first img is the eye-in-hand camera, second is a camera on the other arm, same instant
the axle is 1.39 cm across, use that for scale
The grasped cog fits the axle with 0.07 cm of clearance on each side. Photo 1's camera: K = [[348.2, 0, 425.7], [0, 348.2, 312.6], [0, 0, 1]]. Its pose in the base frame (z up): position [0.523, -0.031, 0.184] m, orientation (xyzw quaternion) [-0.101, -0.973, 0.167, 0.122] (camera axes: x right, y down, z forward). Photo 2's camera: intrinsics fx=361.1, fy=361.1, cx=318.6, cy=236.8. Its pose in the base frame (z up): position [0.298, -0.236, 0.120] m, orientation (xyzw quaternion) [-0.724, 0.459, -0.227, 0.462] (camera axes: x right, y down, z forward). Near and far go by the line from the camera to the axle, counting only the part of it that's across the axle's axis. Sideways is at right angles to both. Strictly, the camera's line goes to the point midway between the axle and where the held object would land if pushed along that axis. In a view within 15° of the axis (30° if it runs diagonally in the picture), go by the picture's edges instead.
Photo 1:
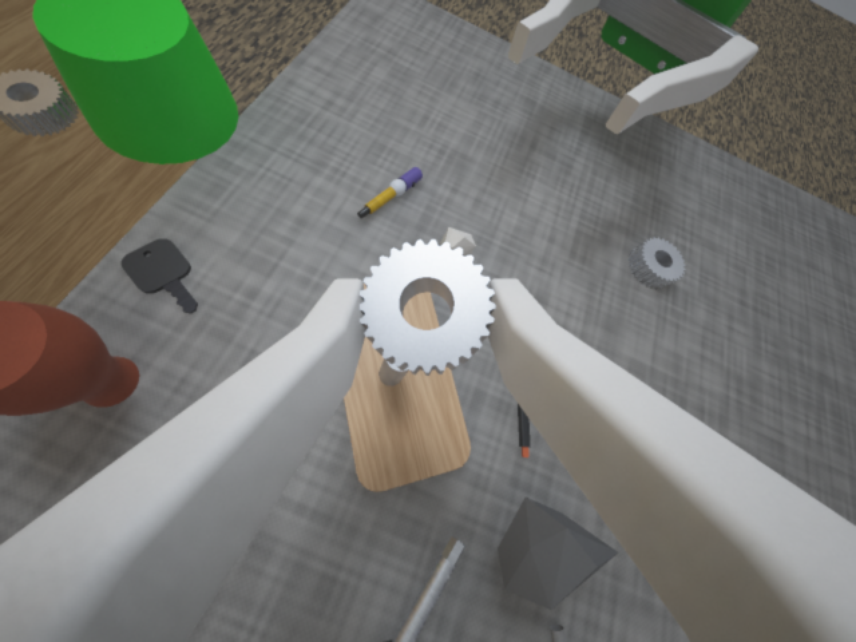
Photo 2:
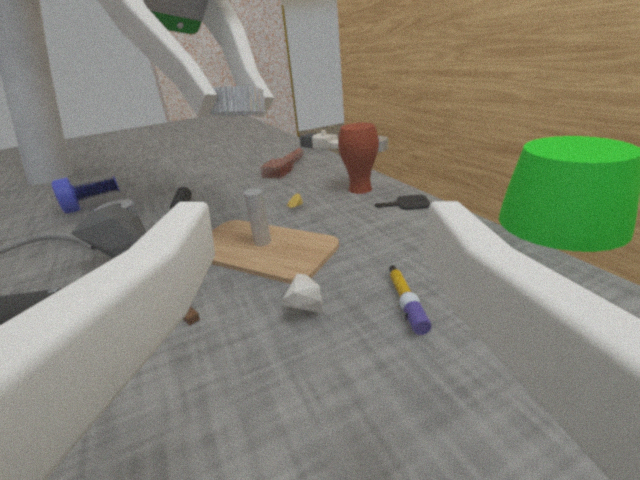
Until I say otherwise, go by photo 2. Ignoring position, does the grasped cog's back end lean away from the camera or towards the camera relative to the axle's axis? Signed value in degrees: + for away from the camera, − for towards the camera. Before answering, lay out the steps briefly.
If it were straight, the grasped cog would be seen about 82° from end-on
It's seen about 95° from end-on
Its back end leans 95 - 82 = 13° away from the camera, so its bottom points towards the camera
=> 13
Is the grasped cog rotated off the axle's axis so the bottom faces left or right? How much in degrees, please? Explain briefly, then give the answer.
Bottom at (237, 113)
10 mm back along its center line: (235, 97)
If it were straight, that would be at (233, 98)
The difference has a component of 1.6 px right
At about 1.53 px/mm, that's 1.6 / 1.53 = 1.0 mm
Its back end leans asin(1.0 / 10) = 6° that way, so its bottom points left
=> left, 6°
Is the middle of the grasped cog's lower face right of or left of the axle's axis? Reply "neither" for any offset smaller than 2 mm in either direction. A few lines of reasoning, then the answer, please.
Bottom at (237, 113), axle at (253, 191)
Gap along the axis ≈ 56.2 mm
Pushed straight on, it lands at (252, 191)
Its miss has a component of 1.0 px left
Scale that way ≈ 1.36 px/mm
Offset = 1.0 / 1.36 = 0.7 mm
=> neither
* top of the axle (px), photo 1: (401, 356)
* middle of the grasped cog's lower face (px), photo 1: (427, 315)
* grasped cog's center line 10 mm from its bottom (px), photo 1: (426, 307)
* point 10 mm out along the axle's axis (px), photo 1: (404, 350)
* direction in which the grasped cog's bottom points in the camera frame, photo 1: [0.01, 0.24, 0.97]
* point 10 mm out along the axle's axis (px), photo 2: (250, 179)
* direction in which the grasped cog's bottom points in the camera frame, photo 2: [0.04, 0.97, 0.25]
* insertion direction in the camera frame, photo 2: [0.09, 0.88, 0.47]
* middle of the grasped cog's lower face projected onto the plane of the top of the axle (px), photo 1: (402, 357)
